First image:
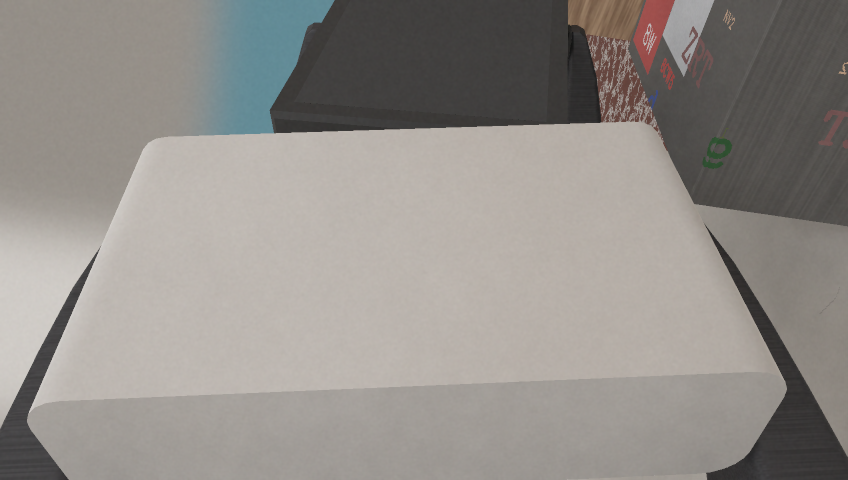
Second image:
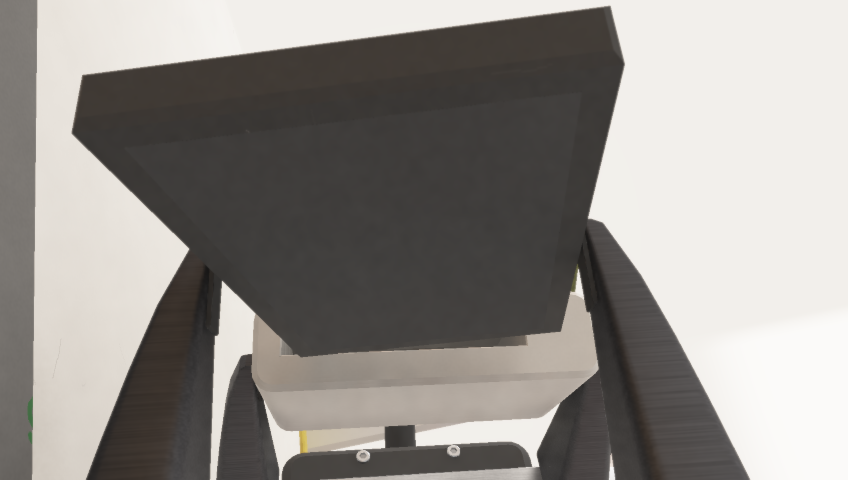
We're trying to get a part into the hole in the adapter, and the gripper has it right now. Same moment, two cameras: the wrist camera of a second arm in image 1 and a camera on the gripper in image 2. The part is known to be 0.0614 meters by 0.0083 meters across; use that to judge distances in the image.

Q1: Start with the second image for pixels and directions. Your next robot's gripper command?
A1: Tilt the part's tail end 11° right and 4° to the far side, pivoting on its tip. Move the part 5.6 mm left and 4.1 mm to the far side. Then guide it straight in.
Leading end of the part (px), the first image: (413, 142)
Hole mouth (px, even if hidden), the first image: (438, 168)
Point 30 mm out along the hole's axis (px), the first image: (430, 83)
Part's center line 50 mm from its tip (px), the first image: (445, 31)
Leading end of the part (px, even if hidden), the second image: (428, 329)
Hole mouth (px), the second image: (405, 329)
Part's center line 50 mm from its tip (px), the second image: (398, 240)
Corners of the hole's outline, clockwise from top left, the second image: (281, 314), (521, 306), (526, 345), (280, 354)
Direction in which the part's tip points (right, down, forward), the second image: [0.11, 0.42, 0.90]
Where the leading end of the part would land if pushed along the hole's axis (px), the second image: (422, 349)
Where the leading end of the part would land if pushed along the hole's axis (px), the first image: (416, 192)
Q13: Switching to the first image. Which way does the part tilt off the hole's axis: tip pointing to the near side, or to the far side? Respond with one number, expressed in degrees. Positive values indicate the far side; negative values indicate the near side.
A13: -1
